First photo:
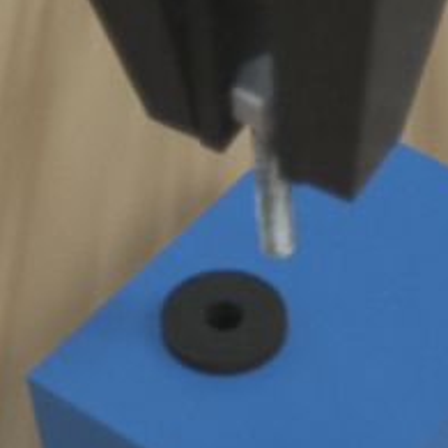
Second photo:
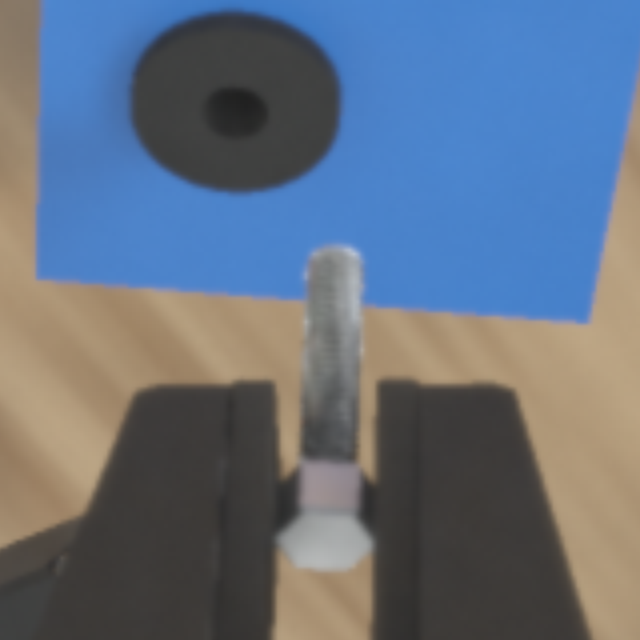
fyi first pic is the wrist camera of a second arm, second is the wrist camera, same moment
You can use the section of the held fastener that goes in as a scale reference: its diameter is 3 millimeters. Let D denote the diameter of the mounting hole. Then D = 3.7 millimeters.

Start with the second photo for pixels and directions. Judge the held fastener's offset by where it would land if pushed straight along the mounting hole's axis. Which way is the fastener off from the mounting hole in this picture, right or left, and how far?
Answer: Right, 5.9 mm

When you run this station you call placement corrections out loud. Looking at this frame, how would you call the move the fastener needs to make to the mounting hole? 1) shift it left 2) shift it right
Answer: 1

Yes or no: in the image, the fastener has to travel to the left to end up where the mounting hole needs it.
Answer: Yes

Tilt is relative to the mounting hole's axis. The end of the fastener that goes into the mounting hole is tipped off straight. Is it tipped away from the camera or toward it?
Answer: toward

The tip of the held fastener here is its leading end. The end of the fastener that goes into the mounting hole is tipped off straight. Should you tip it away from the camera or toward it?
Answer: away

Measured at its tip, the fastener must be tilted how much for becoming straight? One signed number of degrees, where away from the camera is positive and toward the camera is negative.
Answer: +4°
